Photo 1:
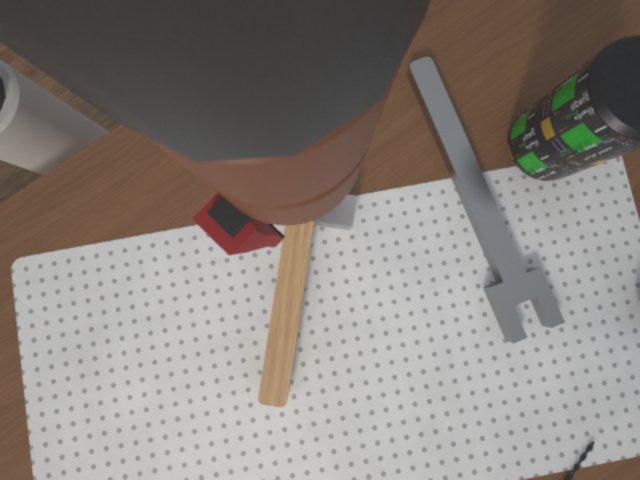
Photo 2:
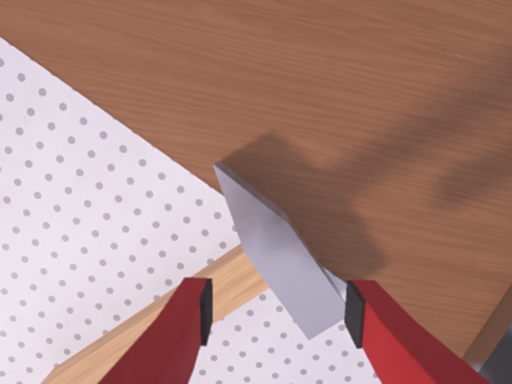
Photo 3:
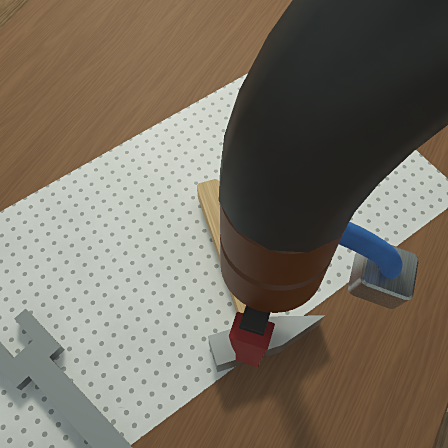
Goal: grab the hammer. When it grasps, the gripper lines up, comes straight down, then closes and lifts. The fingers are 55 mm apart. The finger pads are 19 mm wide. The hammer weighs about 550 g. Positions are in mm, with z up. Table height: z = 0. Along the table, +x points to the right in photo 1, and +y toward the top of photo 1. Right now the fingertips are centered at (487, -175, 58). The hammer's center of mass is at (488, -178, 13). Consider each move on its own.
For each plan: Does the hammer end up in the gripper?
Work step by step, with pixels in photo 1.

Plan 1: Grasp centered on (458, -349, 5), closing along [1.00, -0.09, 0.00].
Open fingertips: (239, 404) and (301, 410)
Their height above the table: 5 mm
Way in: clear.
The fingers overlap it by 16 mm from their tips.
They meet a corner or a slope.
That's too steep for friction to hold.
Answer: No

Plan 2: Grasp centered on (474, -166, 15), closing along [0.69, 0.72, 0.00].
Open fingertips: (268, 223) and (310, 180)
Their height above the table: 15 mm
Way in: clear.
The fingers overlap it by 12 mm from their tips.
Width at the pads: 40 mm
Once gripped, the pads press on it about 5° from head-on.
Weight: about 550 g
Center of mass: (304, 216), 18 mm horizontally from the middle of where it's gripped
The pads can hold that.
Answer: Yes

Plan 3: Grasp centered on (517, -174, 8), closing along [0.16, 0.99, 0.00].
Open fingertips: (331, 241) and (340, 183)
Their height above the table: 8 mm
Way in: clear.
The fingers overlap it by 20 mm from their tips.
Width at the pads: 27 mm
Once gripped, the pads press on it head-on.
Weight: about 550 g
Center of mass: (304, 216), 29 mm horizontally from the middle of where it's gripped
The pads can hold that.
Answer: Yes

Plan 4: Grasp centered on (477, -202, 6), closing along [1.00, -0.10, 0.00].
Open fingertips: (263, 240) and (322, 246)
Their height above the table: 6 mm
Way in: clear.
The fingers overlap it by 14 mm from their tips.
Width at the pads: 25 mm
Once gripped, the pads press on it head-on.
Weight: about 550 g
Center of mass: (304, 216), 25 mm horizontally from the middle of where it's gripped
The pads can hold that.
Answer: Yes
